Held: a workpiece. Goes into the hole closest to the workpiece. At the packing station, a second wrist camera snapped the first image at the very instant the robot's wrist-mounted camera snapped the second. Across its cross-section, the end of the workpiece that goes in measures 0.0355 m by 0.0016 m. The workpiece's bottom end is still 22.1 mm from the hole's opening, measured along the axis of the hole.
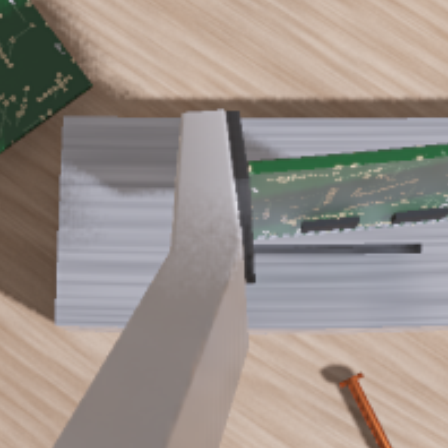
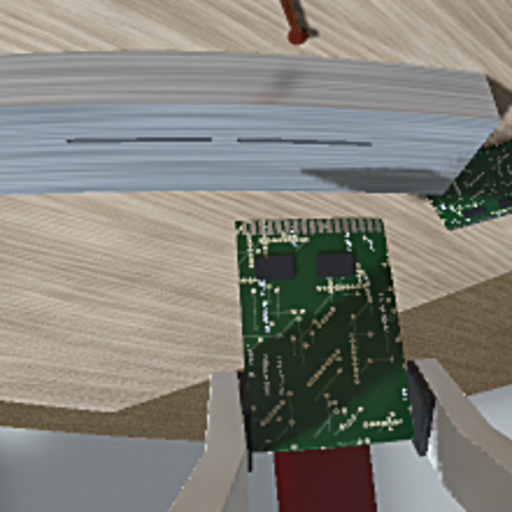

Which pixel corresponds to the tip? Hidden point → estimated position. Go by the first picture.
[346, 226]
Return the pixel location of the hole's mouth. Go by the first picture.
[325, 249]
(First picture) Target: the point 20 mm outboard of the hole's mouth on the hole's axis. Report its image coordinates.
[335, 233]
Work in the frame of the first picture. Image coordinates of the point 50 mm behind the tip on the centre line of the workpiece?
[394, 160]
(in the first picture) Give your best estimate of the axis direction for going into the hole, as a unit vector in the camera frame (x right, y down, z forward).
[-0.05, 0.38, 0.93]
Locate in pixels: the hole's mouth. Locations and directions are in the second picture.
[306, 141]
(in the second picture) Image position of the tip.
[309, 219]
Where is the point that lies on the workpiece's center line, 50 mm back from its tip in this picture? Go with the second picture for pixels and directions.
[332, 430]
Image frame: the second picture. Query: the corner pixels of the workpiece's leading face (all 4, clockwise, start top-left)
[235, 220], [382, 216], [380, 219], [235, 223]
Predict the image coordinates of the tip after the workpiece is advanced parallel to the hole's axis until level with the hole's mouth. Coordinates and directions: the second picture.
[299, 143]
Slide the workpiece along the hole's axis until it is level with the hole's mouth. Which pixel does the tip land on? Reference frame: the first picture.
[334, 245]
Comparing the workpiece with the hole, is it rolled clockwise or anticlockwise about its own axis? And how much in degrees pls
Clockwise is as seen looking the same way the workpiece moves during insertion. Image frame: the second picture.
Anticlockwise, 5 degrees
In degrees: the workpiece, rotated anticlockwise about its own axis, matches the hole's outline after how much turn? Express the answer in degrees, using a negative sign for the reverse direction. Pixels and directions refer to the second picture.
-5
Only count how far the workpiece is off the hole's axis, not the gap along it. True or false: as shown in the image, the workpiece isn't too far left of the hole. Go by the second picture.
False
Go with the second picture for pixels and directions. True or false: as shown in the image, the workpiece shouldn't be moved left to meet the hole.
True
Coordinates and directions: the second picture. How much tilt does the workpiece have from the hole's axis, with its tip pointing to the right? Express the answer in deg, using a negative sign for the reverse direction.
1
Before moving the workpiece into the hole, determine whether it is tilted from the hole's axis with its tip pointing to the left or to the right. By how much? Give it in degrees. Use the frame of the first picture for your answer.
Left, 1 degree
